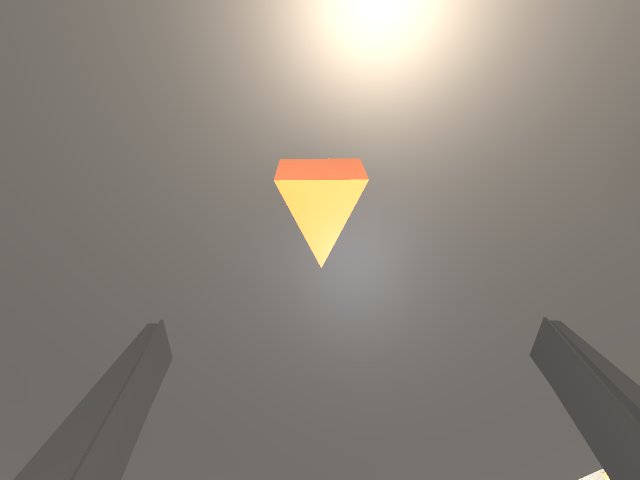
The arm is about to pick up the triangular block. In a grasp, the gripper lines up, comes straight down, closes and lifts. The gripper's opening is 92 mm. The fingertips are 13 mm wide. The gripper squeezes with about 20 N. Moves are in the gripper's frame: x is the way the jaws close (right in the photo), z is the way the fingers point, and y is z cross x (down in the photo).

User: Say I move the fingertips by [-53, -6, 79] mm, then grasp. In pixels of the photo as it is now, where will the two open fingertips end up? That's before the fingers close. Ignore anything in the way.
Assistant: [106, 199] and [320, 199]

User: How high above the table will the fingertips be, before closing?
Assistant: 18 mm

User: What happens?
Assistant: A finger hits the triangular block on the way in.

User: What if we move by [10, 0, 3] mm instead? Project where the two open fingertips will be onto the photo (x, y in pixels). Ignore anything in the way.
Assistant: [211, 331] and [568, 328]

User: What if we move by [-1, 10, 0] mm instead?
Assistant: [171, 368] and [520, 365]
